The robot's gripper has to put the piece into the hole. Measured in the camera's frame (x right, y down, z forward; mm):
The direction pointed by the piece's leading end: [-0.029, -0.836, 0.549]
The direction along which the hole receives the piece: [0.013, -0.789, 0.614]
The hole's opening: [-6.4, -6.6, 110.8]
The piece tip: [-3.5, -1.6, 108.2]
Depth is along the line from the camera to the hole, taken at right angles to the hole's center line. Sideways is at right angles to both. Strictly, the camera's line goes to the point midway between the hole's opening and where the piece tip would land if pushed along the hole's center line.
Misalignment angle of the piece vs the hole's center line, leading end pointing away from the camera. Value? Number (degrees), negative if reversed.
-4
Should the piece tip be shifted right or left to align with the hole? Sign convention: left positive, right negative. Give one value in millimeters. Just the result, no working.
3
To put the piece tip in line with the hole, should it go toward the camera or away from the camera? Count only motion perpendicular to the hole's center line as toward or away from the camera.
Toward
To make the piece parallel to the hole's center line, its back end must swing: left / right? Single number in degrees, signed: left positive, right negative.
3
